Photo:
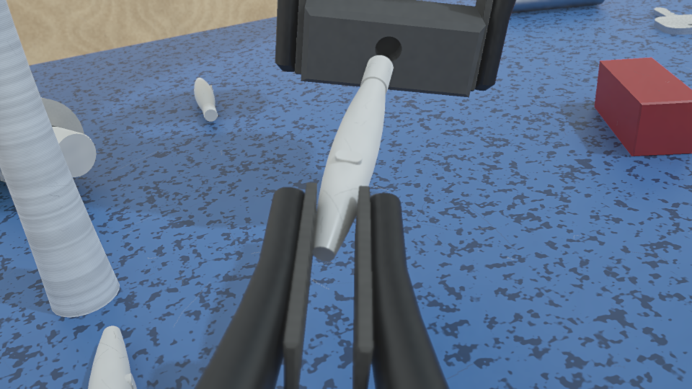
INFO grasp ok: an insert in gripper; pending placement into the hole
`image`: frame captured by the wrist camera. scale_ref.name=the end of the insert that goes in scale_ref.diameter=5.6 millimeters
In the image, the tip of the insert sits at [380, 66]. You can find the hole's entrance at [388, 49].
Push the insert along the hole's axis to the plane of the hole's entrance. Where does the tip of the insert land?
[379, 48]
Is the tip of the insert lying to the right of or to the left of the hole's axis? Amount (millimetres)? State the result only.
2 mm left
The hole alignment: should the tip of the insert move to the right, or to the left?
Right
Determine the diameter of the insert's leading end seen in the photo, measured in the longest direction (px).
26
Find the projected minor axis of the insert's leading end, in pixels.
22
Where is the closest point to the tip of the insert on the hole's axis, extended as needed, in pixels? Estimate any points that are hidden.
[390, 66]
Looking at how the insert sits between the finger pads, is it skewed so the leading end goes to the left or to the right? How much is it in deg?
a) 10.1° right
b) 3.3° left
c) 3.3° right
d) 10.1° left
a
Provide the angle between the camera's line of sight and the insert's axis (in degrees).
34.7
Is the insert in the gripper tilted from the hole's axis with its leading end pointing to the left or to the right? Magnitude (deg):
12.2° right
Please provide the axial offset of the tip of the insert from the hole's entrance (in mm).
10
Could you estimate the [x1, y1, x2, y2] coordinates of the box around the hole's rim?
[375, 36, 401, 62]
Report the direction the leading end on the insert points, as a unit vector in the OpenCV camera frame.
[0.21, -0.71, 0.68]
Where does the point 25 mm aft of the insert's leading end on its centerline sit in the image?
[357, 140]
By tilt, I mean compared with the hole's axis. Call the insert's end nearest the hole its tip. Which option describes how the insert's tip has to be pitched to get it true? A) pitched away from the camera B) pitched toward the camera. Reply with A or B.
A
